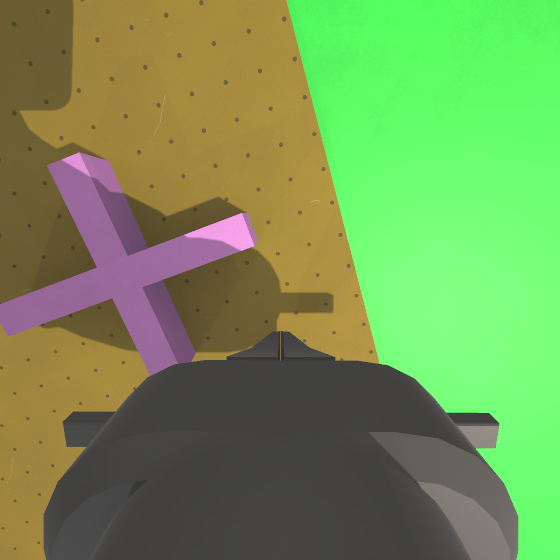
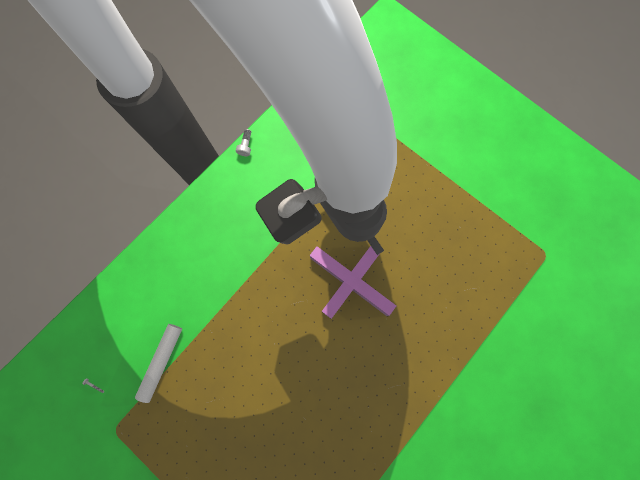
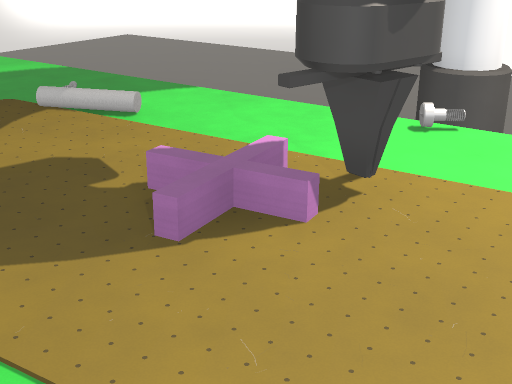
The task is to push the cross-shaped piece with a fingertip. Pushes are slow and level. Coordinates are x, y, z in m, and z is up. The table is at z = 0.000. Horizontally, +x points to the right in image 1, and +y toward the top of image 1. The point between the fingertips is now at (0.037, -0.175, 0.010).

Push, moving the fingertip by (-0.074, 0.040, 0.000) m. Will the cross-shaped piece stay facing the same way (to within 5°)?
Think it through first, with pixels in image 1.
The push goes from (280, 345) to (122, 263).
In image 1, it goes mostly left.
The center of mass is at (131, 272).
The push's line passes through the center of mass.
Pushing left, through the center of mass, slides it with almost no turn.
Answer: Yes

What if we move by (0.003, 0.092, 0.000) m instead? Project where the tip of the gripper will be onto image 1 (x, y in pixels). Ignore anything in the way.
(288, 143)

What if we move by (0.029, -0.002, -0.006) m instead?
(338, 343)
